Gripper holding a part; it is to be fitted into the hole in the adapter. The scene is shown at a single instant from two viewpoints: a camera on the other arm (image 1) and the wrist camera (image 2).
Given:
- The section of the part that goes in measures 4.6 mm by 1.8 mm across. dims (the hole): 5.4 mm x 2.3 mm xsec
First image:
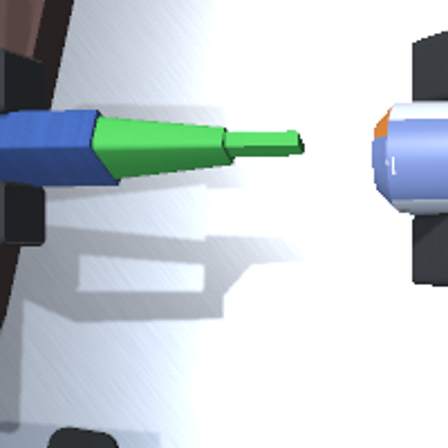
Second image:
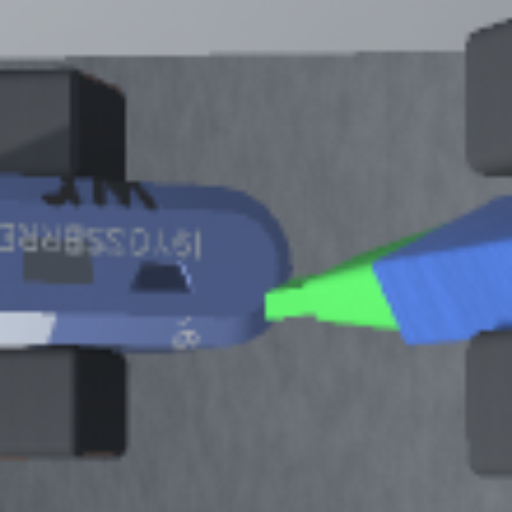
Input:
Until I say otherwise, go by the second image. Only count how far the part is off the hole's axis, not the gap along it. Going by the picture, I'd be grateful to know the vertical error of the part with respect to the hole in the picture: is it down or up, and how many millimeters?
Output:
Down, 3.1 mm

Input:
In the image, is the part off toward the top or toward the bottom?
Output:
Bottom

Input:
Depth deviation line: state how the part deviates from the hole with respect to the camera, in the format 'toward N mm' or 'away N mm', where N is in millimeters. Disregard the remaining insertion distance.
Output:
away 3.5 mm

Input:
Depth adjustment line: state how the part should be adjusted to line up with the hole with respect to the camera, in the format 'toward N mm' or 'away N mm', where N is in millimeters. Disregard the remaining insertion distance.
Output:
toward 3.5 mm

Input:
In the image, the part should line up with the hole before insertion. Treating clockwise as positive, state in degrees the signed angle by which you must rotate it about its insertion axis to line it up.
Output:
+27°

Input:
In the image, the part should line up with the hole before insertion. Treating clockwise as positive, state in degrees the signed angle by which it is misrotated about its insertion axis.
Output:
-27°

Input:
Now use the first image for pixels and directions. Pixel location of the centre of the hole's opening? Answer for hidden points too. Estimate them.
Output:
[402, 157]

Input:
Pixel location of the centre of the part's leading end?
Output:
[301, 144]

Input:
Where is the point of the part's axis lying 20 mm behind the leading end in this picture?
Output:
[163, 147]

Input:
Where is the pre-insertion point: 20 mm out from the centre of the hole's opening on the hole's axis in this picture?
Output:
[256, 160]

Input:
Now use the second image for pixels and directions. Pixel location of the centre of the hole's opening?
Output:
[162, 276]

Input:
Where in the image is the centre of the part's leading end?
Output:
[283, 296]

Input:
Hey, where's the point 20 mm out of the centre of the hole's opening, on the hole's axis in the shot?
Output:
[261, 258]

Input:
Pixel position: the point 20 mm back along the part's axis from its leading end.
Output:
[401, 278]

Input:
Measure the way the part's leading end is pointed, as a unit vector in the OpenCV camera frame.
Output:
[-0.48, 0.00, 0.88]

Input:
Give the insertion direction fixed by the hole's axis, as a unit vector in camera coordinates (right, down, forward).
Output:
[-0.48, 0.00, 0.88]

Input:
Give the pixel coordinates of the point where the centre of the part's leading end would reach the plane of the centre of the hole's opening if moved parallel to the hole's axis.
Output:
[209, 307]

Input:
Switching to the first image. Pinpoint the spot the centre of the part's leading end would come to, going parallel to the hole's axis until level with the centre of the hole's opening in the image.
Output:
[407, 143]

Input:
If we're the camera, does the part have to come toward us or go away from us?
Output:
toward us

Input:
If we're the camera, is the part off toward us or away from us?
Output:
away from us
